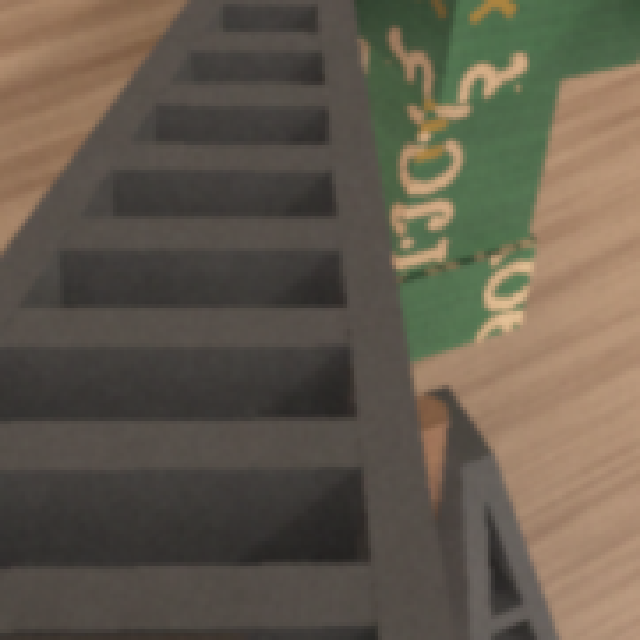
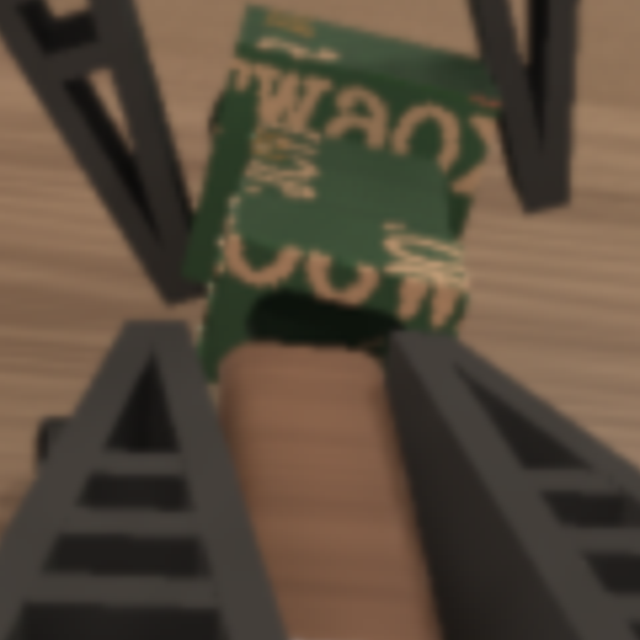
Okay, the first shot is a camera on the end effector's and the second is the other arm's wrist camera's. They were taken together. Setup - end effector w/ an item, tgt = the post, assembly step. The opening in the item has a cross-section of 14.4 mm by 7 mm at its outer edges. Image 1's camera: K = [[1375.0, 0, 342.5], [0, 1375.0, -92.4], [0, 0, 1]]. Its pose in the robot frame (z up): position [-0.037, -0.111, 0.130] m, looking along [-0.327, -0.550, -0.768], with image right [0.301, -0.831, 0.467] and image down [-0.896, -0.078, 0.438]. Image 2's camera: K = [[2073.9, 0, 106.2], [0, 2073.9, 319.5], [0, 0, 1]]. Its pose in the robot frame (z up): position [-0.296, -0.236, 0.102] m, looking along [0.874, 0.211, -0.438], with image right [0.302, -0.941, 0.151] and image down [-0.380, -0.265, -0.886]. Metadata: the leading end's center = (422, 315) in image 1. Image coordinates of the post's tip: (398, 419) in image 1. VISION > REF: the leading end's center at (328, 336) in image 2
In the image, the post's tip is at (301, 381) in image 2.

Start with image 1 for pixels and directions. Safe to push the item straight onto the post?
No. Swing the item's tail end 4° left and 2° toward the camera, pivoting on its leading end. Turn it 8° clockwise, as seen from its tail end. Move the item 2.0 mm left and 3.0 mm toward the camera. Then guide it straight on.
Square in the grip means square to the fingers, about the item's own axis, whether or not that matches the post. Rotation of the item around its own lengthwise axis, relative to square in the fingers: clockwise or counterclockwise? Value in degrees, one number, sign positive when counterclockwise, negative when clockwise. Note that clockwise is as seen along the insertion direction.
28
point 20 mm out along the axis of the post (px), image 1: (407, 292)
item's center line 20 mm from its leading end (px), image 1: (445, 178)
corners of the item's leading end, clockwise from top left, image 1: (320, 303), (458, 263), (523, 327), (380, 375)
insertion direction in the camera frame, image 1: [-0.04, 0.91, 0.40]
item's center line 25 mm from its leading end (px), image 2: (333, 240)
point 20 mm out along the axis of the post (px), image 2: (290, 291)
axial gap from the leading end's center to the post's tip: 14.2 mm
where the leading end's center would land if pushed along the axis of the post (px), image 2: (339, 404)
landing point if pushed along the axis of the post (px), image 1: (414, 403)
